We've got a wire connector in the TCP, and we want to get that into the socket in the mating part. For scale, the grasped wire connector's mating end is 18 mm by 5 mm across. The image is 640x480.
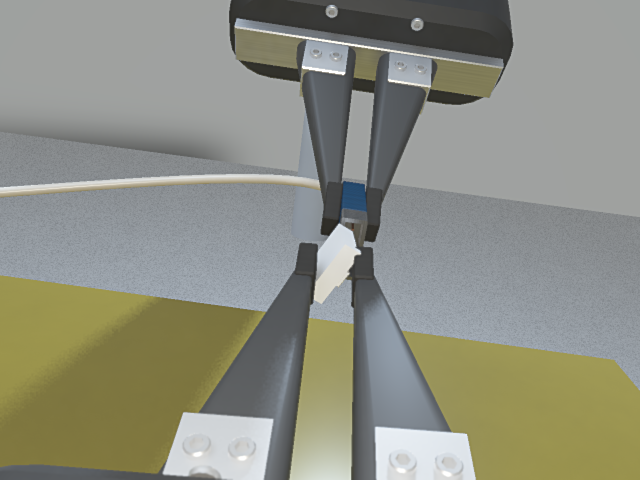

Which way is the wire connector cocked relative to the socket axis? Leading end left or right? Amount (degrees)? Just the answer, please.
6.1° left

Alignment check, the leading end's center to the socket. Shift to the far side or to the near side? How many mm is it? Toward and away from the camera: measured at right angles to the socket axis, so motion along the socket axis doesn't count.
1.0 mm to the far side

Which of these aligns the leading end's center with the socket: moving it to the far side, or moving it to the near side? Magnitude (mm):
1.0 mm to the far side

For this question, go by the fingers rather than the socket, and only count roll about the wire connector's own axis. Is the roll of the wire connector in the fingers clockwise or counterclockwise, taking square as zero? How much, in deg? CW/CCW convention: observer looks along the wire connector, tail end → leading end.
31.9° clockwise

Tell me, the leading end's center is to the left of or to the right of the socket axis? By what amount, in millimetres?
6.4 mm left

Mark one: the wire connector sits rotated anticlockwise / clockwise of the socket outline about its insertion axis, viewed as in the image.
clockwise

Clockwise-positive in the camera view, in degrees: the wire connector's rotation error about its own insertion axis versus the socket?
26.7°
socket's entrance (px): (349, 250)
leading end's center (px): (328, 249)
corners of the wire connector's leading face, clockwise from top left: (339, 223), (352, 231), (318, 274), (305, 267)
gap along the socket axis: 2.1 mm
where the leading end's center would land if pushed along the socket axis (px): (328, 246)
